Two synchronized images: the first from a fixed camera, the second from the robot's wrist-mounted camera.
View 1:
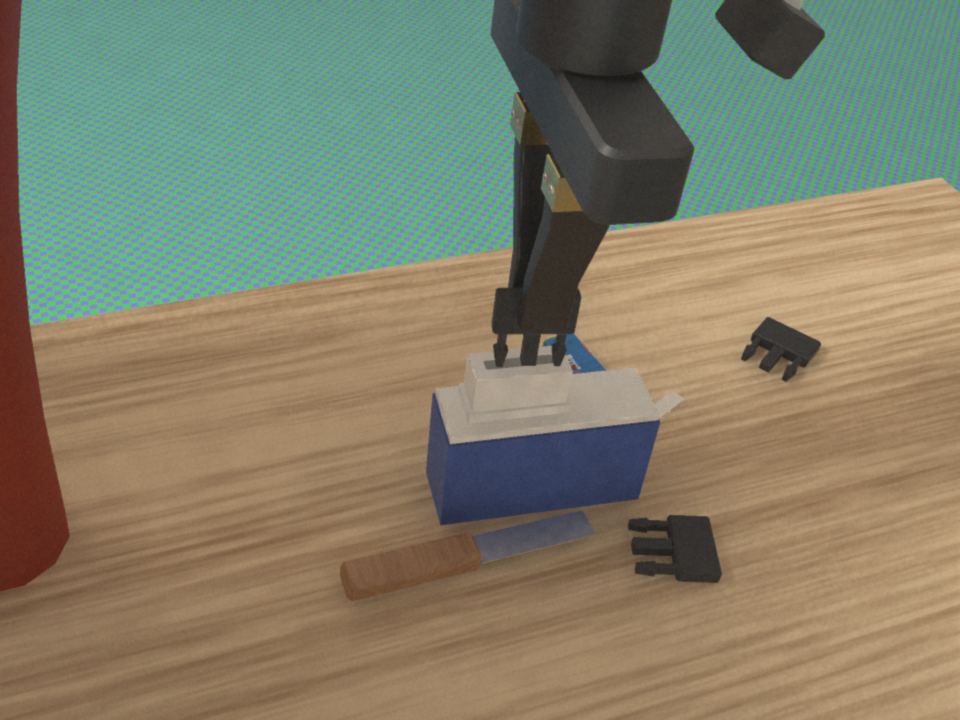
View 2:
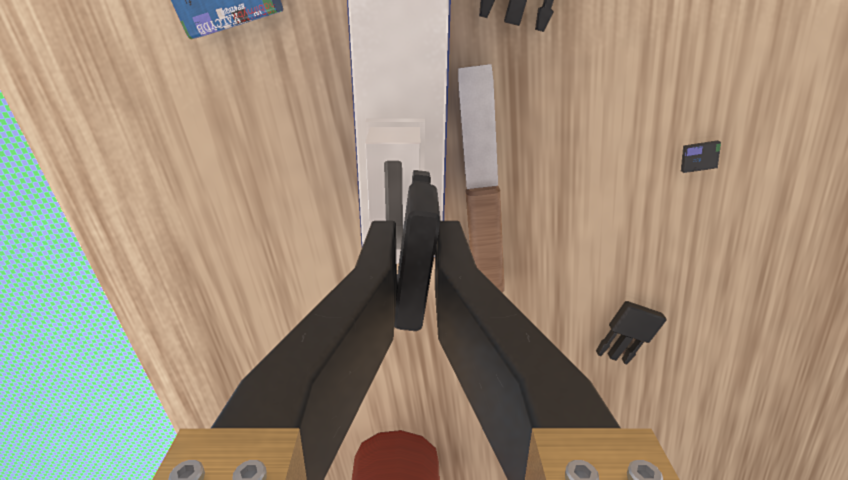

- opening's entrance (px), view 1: (519, 361)
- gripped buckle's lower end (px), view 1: (527, 362)
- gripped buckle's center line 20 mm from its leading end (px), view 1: (532, 332)
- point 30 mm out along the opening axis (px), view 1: (526, 316)
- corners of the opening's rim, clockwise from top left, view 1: (482, 361), (552, 354), (556, 362), (486, 369)
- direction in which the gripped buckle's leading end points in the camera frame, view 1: [-0.08, 0.73, 0.67]
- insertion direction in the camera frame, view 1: [-0.08, 0.73, 0.67]
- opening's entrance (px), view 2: (394, 207)
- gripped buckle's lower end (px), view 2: (415, 212)
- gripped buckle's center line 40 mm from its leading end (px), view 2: (415, 268)
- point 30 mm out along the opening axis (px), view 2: (390, 243)
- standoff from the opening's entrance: 7.1 mm
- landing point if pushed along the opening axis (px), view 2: (415, 204)
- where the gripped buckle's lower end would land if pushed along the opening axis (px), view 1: (525, 372)
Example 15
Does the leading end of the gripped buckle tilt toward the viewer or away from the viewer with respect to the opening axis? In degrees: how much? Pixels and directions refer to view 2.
0.0°
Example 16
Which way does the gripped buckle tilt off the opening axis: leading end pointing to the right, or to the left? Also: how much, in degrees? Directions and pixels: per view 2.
0.0°
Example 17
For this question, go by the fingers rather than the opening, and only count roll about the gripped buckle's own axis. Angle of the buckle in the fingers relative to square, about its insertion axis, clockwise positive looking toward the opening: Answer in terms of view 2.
+7.4°
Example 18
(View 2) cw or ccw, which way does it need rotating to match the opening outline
ccw
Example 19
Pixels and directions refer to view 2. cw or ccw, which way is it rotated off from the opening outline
cw
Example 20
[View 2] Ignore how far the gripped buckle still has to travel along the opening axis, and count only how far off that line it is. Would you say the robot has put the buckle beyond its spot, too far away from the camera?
No
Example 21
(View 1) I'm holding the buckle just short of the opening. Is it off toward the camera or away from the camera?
It's off toward the camera.
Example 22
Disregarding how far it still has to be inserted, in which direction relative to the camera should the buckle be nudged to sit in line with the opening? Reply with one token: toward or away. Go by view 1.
away
